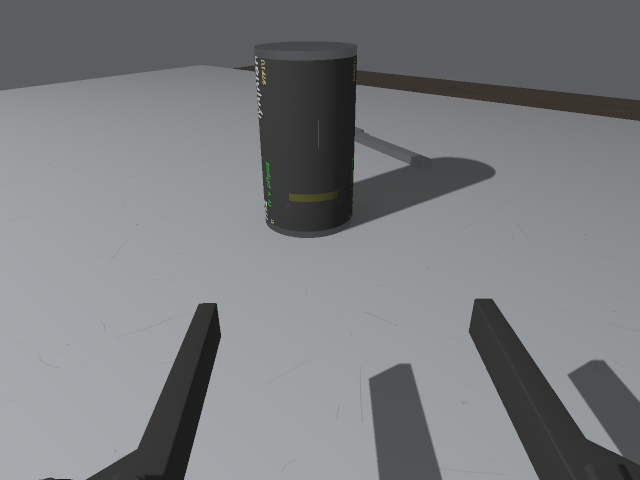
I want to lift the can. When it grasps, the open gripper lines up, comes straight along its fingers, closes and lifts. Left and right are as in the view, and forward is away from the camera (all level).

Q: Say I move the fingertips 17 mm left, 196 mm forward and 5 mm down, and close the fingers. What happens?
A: It's held firmly, and lifts cleanly.
